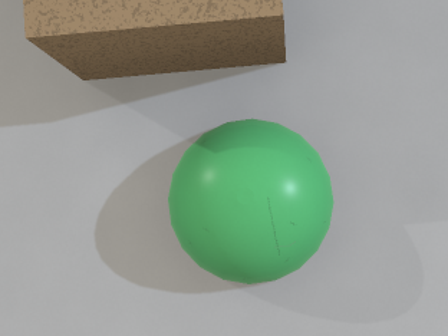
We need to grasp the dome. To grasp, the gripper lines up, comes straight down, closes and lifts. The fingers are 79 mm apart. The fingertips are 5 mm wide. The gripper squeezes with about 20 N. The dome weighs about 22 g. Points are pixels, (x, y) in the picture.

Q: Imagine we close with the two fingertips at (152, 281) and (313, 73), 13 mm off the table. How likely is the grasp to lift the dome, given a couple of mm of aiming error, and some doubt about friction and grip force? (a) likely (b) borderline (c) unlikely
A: b
